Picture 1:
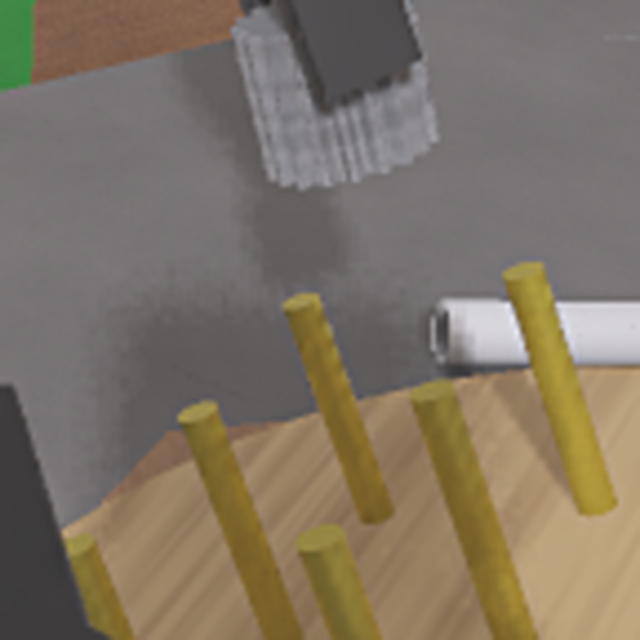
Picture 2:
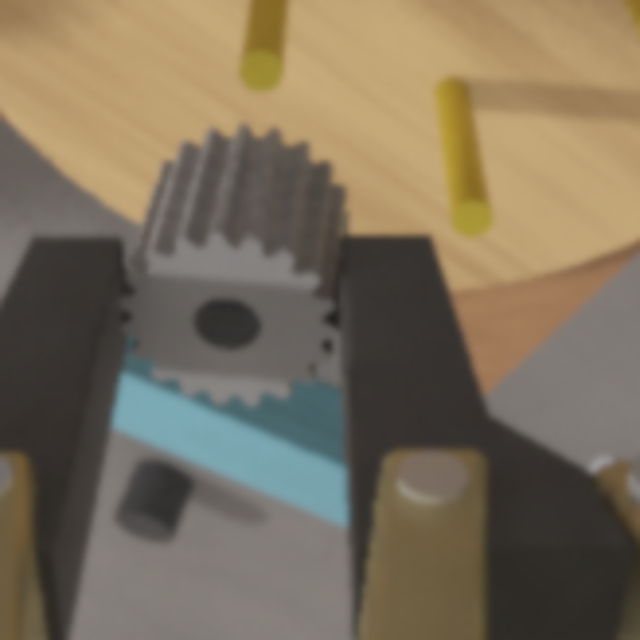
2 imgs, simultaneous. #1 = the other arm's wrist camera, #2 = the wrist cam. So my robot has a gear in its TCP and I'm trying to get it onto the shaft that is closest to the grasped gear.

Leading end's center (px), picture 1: (351, 153)
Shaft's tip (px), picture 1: (431, 390)
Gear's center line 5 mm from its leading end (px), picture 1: (342, 112)
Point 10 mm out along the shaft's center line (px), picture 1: (405, 316)
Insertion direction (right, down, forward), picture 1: [0.39, 0.87, 0.29]
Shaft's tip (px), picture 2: (261, 72)
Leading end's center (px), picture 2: (251, 207)
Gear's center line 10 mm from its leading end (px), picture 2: (238, 271)
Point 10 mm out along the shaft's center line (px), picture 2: (256, 110)
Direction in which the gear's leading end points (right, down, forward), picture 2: [0.09, -0.59, 0.80]
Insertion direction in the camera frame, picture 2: [0.02, -0.53, 0.85]
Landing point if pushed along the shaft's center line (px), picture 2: (265, 73)
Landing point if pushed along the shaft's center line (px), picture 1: (431, 388)
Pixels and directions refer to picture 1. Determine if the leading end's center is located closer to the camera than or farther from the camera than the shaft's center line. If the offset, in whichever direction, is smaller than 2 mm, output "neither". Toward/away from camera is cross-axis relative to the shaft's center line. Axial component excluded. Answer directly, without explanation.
neither
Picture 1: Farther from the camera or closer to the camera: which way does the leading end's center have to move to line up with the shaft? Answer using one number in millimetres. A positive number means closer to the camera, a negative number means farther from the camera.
0.6
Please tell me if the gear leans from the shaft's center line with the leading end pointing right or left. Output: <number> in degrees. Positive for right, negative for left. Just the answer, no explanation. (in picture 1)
-5
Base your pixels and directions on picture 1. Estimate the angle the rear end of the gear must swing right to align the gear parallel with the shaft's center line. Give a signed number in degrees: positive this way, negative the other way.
-5
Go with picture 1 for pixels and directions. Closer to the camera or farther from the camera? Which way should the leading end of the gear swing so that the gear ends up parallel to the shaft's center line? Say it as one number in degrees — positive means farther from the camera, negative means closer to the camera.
-3
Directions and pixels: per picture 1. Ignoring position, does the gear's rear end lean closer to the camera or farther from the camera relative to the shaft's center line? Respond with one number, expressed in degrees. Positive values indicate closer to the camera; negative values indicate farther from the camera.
3
